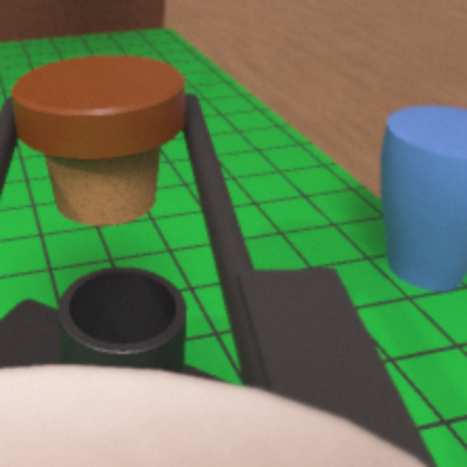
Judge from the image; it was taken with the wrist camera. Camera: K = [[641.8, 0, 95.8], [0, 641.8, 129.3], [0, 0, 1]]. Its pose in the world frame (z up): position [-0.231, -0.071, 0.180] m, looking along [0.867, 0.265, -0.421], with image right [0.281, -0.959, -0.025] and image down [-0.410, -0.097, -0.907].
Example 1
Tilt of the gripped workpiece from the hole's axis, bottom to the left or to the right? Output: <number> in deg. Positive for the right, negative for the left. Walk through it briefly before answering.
Bottom at (105, 198)
30 mm back along its center line: (98, 93)
If it were straight, that would be at (103, 95)
The difference has a component of 4.9 px to the left
At about 4.01 px/mm, that's 4.9 / 4.01 = 1.2 mm
Its back end leans asin(1.2 / 30) = 2° that way, so its bottom points to the right
=> 2
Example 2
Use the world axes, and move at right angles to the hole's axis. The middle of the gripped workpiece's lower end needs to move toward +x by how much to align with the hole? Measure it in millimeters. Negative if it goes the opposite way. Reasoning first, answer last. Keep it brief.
Move to the right ≈ 4.1 mm, along [0.27, -0.96, 0.00]
Move further from the camera ≈ 0.1 mm, along [0.96, 0.27, 0.00]
x: 4.1 × 0.27 + 0.1 × 0.96 = 1.2 mm
=> 1.2
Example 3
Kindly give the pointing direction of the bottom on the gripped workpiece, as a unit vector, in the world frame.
[-0.02, -0.05, -1.00]
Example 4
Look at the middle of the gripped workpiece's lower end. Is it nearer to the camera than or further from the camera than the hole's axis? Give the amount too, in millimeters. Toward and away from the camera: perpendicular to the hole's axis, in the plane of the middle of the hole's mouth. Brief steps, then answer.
Bottom at (105, 198), hole at (122, 305)
Gap along the axis ≈ 36.2 mm
Pushed straight in, it lands at (108, 305)
Its miss has a component of 0.2 px nearer to the camera
Scale that way ≈ 2.29 px/mm
Offset = 0.2 / 2.29 = 0.1 mm
=> Nearer, 0.1 mm
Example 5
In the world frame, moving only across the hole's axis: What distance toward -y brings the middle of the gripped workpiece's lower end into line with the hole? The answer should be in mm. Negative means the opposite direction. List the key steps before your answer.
Move to the right ≈ 4.1 mm, along [0.27, -0.96, 0.00]
Move further from the camera ≈ 0.1 mm, along [0.96, 0.27, 0.00]
y: 4.1 × -0.96 + 0.1 × 0.27 = -3.9 mm
=> 3.9
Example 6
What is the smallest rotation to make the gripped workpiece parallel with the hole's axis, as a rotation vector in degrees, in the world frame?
[3, -1, 0]
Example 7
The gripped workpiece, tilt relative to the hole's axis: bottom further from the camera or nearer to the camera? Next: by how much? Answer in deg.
Nearer, 2 degrees
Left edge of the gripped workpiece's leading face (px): (56, 201)
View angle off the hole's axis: 50 degrees
